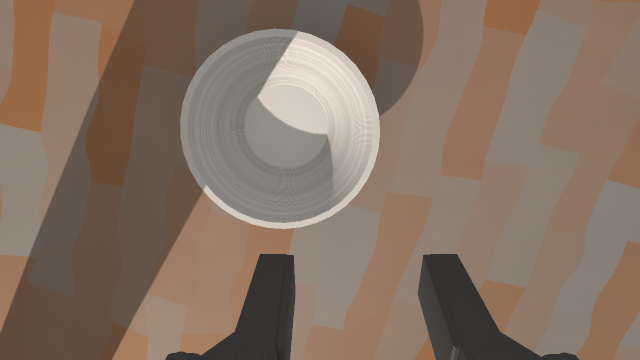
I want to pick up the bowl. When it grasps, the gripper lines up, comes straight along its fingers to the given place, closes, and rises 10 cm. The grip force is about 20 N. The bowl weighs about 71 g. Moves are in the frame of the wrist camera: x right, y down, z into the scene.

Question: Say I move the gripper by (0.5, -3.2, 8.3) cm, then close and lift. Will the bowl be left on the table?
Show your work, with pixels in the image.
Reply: Open fingertips: (313, 175) and (389, 174)
Their height above the table: 4.6 cm
Way in: clear.
Between the pads: nothing. They close 0.5 cm short of it.
Answer: Yes.
